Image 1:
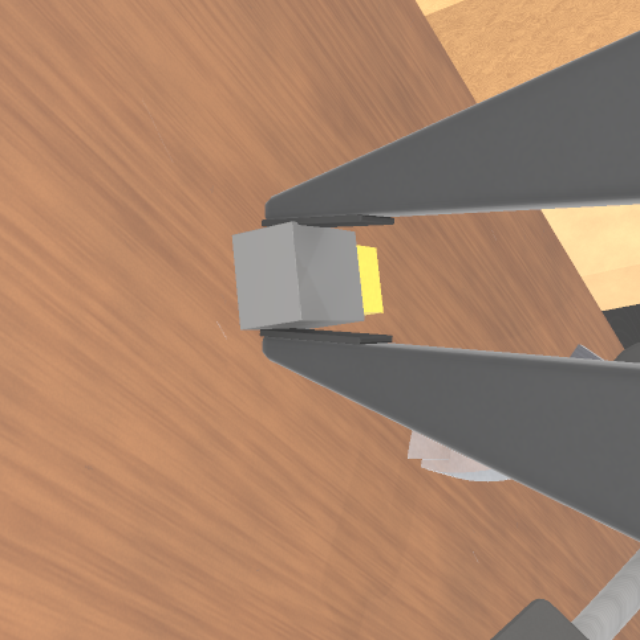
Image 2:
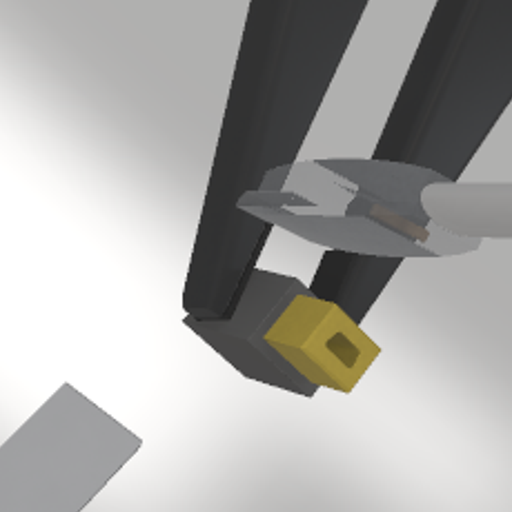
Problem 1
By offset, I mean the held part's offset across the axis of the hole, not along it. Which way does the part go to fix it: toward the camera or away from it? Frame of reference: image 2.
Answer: Away from the camera, 21.4 mm.
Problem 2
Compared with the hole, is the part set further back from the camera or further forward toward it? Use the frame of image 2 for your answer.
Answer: Further forward
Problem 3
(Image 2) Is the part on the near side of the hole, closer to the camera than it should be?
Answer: Yes
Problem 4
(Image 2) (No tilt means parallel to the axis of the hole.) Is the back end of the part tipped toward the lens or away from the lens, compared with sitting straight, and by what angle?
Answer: Toward the lens, 6°
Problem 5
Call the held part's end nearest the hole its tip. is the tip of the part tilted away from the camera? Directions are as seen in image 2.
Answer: yes
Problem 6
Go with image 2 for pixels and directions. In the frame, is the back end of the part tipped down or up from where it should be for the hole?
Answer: up
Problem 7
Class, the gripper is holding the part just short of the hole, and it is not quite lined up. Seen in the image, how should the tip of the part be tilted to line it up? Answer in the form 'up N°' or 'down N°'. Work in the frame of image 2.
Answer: up 4°
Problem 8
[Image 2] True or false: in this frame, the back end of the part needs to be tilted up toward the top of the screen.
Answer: False
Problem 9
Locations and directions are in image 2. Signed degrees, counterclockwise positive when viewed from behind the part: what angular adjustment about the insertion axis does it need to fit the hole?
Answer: -16
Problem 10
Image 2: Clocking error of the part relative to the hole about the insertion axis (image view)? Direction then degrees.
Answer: CCW 16 deg
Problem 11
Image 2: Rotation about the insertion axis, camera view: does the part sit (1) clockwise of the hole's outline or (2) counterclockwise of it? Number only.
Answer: 2
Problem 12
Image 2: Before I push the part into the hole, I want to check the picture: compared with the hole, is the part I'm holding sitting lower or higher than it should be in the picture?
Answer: higher
